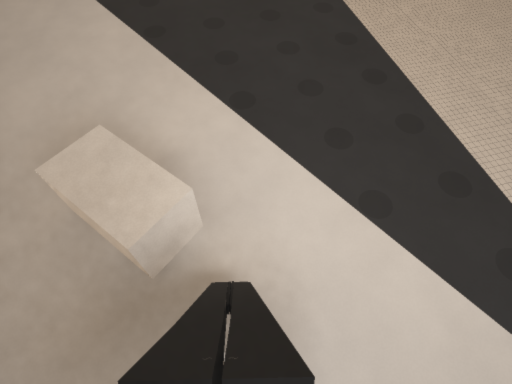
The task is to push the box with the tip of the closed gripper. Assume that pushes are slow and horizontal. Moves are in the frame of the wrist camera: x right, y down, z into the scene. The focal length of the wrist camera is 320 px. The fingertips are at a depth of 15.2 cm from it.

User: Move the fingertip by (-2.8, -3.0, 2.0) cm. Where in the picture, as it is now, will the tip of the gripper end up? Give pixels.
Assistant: (181, 218)

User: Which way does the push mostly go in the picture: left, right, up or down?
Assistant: up

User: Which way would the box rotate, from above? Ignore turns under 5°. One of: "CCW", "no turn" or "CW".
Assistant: CCW
